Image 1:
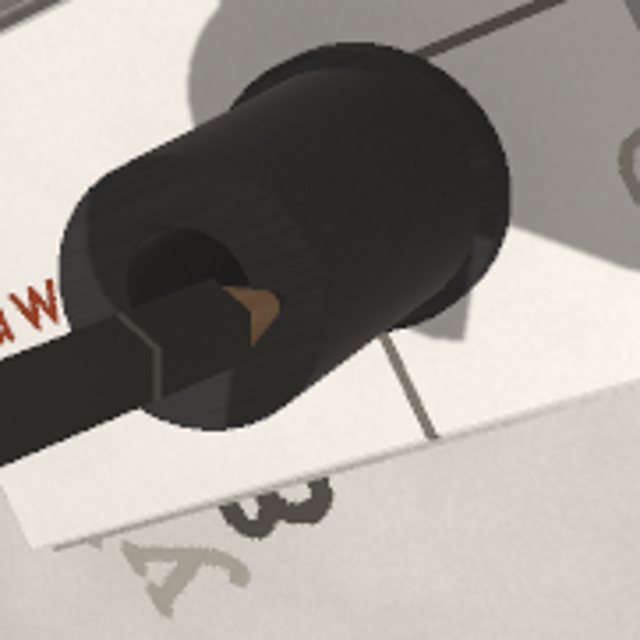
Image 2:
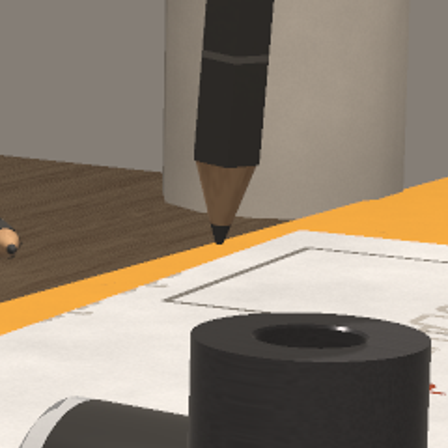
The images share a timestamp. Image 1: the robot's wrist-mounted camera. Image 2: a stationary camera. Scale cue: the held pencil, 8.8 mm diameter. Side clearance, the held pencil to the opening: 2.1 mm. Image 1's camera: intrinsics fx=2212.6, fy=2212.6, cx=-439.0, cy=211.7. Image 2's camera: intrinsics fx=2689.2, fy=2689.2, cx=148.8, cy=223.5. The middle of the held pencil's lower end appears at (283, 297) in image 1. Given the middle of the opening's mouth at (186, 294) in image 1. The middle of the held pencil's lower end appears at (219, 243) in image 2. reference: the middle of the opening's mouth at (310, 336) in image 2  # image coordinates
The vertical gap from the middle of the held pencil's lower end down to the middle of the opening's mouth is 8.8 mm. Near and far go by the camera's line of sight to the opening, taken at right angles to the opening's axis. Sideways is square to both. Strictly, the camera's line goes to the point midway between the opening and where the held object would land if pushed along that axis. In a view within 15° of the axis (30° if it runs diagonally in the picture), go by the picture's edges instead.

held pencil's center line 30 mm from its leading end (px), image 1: (67, 385)
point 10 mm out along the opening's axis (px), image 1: (136, 325)
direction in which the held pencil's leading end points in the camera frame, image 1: [0.77, -0.21, 0.60]
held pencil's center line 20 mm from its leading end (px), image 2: (233, 80)
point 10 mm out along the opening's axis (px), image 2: (313, 250)
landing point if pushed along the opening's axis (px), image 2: (217, 317)
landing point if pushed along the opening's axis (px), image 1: (325, 269)
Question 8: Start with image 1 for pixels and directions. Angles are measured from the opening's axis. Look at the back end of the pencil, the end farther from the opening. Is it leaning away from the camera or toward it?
Away
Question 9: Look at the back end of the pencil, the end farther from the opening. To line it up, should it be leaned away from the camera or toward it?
Toward it
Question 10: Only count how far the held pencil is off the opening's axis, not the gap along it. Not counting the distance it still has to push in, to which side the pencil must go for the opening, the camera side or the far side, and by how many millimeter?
To the far side, 13.4 mm.
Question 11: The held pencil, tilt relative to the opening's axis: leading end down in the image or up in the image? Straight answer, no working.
down
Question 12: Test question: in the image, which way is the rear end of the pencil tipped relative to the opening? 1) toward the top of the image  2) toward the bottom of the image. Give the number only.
1
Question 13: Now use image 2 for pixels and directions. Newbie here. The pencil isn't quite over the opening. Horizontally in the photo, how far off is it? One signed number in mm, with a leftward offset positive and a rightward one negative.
+11.0 mm
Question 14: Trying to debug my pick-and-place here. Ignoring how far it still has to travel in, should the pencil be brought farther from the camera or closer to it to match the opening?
Closer
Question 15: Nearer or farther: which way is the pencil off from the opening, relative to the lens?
Farther
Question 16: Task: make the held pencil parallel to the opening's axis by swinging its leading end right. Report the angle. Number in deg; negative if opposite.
3
